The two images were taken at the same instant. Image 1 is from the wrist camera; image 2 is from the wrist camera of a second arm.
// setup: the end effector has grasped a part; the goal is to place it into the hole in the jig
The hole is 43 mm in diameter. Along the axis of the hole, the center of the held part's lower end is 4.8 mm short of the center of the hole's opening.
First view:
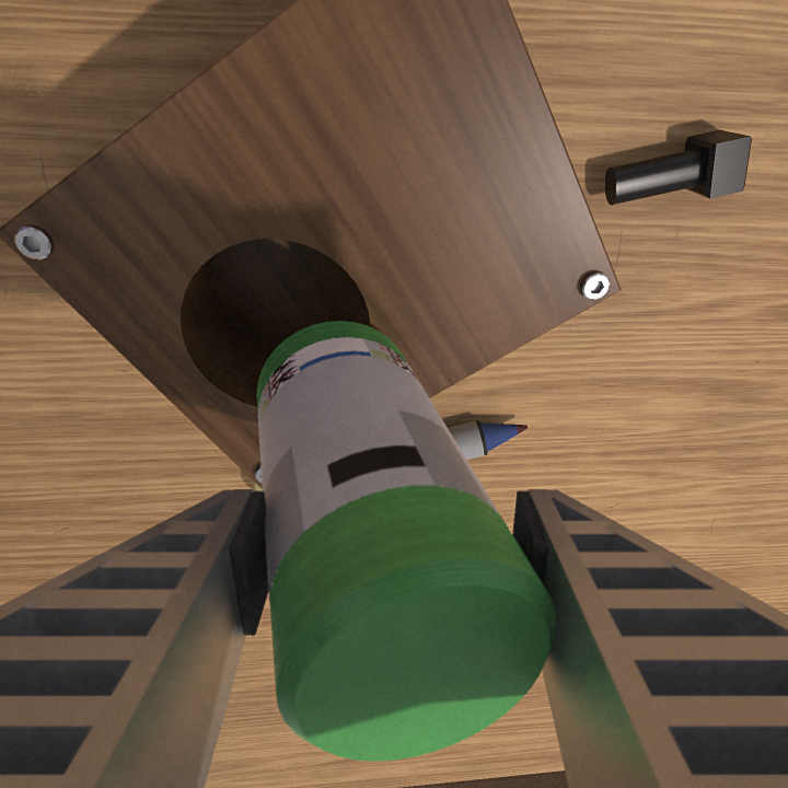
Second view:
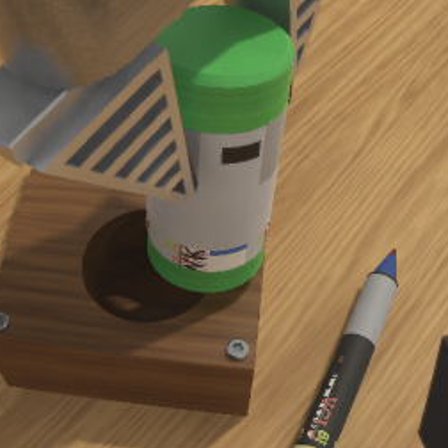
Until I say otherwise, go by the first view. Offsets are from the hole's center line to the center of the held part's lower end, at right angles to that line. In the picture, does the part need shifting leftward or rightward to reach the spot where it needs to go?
It needs shifting leftward.

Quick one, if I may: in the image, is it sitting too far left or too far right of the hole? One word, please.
right

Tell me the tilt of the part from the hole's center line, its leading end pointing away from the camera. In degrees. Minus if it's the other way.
4

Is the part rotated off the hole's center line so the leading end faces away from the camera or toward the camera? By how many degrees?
away, 4°

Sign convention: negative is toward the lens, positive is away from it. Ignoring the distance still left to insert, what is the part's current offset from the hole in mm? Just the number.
11.5

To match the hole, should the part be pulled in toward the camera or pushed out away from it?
Pulled in
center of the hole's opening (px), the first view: (278, 331)
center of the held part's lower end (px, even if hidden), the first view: (335, 389)
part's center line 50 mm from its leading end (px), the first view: (380, 530)
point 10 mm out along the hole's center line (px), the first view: (274, 351)
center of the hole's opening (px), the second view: (148, 262)
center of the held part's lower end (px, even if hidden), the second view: (205, 250)
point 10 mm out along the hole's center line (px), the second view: (146, 245)
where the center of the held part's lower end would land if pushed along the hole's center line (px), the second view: (205, 259)
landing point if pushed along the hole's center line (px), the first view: (334, 379)
